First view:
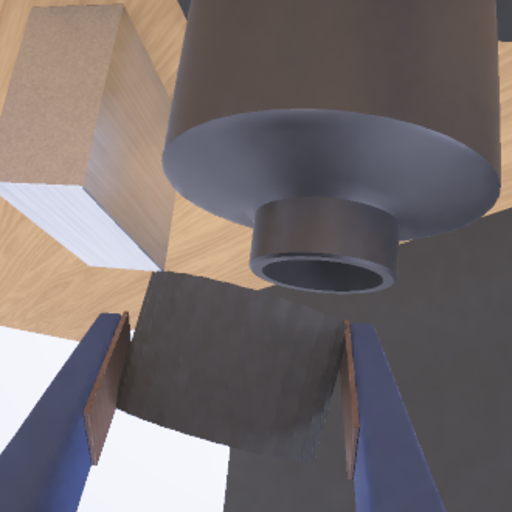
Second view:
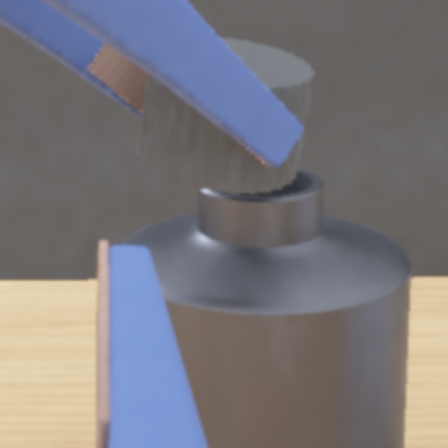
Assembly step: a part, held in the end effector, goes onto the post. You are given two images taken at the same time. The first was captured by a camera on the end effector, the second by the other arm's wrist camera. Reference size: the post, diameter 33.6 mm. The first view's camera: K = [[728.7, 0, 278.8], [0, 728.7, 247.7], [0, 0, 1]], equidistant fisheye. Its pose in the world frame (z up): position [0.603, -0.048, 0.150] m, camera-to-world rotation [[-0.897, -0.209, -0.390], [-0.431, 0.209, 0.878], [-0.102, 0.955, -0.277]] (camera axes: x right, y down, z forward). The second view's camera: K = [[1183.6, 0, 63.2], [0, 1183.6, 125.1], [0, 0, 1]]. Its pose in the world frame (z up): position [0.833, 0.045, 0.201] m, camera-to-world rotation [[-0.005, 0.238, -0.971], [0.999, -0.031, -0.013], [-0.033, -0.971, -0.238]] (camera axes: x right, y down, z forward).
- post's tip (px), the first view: (322, 276)
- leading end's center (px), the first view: (250, 303)
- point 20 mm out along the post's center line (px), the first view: (314, 364)
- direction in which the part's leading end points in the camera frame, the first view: [0.26, -0.94, 0.20]
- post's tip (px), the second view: (260, 181)
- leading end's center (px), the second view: (216, 160)
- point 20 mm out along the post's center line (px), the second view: (260, 108)
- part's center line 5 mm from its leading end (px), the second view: (219, 141)
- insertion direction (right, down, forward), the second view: [0.03, 0.97, 0.24]
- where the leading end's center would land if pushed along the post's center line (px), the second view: (216, 208)
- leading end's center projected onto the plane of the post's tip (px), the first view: (257, 241)
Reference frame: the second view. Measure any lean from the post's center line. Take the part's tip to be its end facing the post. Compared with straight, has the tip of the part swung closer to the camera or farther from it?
farther
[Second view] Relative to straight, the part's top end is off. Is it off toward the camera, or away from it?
toward
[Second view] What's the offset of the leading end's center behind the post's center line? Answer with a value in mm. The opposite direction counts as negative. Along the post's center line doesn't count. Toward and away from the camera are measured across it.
-24.3
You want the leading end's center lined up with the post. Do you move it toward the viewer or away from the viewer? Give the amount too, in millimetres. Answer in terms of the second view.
24.3 mm away
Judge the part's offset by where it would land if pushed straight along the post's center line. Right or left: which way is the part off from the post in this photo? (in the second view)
It's off to the left.
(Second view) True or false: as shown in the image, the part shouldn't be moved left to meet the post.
True
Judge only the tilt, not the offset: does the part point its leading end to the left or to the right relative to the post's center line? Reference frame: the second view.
left
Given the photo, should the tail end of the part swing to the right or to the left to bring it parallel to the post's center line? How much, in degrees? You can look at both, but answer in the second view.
9° left
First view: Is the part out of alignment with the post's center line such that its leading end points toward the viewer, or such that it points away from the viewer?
toward
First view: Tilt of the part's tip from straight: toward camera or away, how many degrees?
Toward, 4°
